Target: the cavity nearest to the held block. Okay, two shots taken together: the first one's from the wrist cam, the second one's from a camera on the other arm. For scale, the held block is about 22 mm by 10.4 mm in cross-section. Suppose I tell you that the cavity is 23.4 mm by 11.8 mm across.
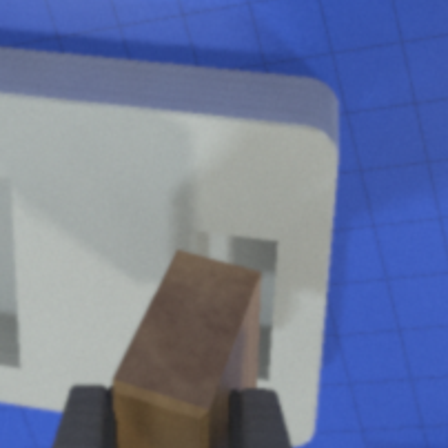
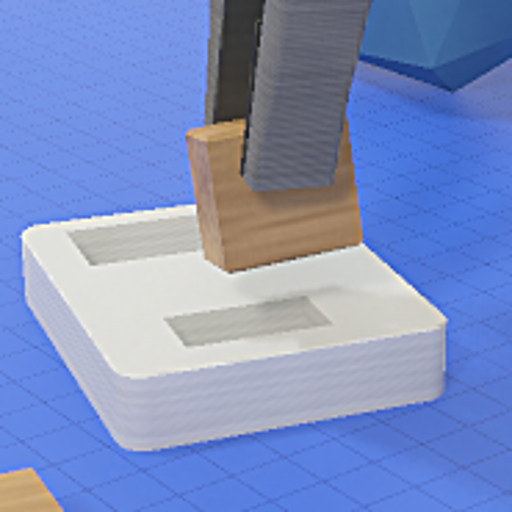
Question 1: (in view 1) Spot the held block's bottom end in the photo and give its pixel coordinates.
(219, 325)
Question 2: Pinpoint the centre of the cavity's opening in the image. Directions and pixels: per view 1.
(229, 307)
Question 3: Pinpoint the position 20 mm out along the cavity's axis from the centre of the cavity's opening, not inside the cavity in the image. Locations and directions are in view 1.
(209, 433)
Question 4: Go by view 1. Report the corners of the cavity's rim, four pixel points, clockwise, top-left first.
(188, 229), (277, 241), (269, 381), (184, 368)
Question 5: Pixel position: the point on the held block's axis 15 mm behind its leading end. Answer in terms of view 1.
(177, 429)
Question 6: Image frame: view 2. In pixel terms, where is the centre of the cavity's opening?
(248, 321)
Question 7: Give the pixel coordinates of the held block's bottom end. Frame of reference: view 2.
(284, 254)
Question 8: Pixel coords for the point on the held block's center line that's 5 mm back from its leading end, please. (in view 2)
(279, 222)
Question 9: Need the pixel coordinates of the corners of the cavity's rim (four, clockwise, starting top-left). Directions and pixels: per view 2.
(162, 317), (305, 296), (333, 324), (186, 348)
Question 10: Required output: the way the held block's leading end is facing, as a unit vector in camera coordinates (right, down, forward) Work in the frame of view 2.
[0.12, 0.95, 0.30]
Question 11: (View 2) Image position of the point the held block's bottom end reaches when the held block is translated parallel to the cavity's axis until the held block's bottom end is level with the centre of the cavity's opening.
(284, 314)
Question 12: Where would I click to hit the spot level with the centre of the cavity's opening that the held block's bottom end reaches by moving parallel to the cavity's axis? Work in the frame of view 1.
(228, 270)
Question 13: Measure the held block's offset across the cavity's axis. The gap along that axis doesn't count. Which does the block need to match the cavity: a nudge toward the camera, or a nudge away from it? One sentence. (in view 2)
It needs a nudge toward the camera.
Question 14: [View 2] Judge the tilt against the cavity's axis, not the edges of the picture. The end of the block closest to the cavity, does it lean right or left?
It leans right.
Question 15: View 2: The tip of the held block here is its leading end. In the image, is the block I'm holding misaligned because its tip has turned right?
Yes
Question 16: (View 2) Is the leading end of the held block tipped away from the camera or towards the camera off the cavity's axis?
Towards
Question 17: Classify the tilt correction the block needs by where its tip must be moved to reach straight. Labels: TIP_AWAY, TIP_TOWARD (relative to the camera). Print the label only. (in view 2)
TIP_AWAY
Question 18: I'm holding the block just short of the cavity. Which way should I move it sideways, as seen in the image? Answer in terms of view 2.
Left.
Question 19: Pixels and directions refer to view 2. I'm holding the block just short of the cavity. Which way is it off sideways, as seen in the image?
Right.
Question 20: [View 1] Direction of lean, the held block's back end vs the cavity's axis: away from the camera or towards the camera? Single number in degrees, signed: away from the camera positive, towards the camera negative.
5
